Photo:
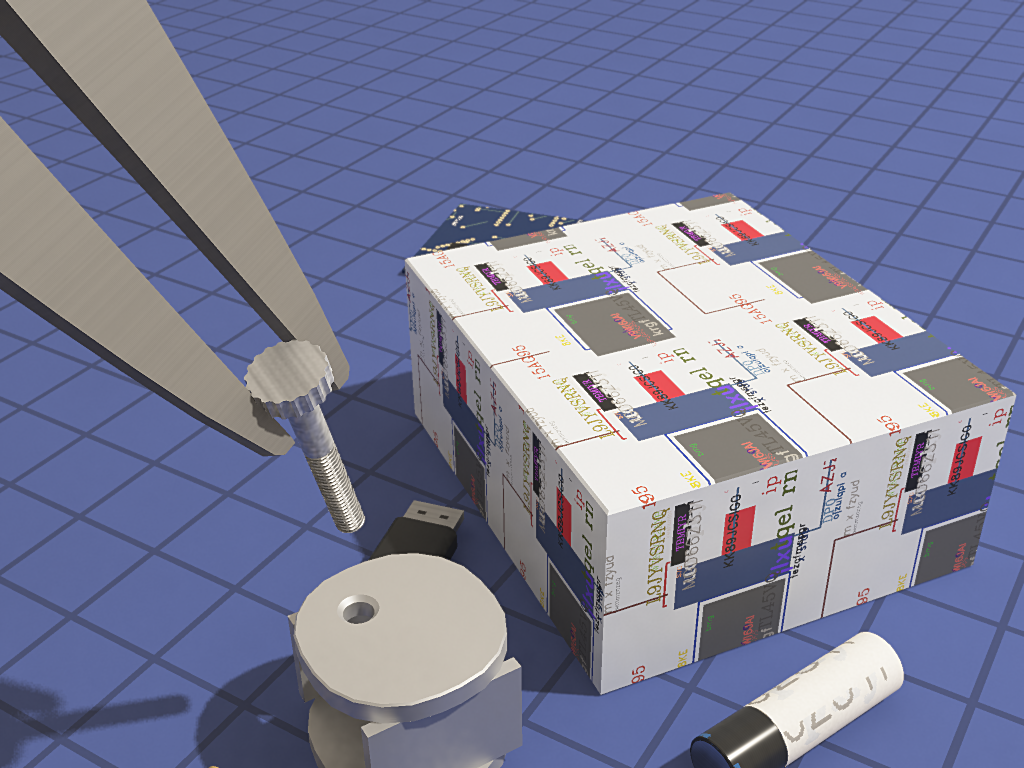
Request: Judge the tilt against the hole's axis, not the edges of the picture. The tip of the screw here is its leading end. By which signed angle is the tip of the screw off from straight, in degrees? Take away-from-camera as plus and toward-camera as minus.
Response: +13.7°

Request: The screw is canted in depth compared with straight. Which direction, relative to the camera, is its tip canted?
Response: Away from the camera

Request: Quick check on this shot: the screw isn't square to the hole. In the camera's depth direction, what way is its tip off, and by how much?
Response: Away from the camera, 13.7°

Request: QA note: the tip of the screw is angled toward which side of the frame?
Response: Right
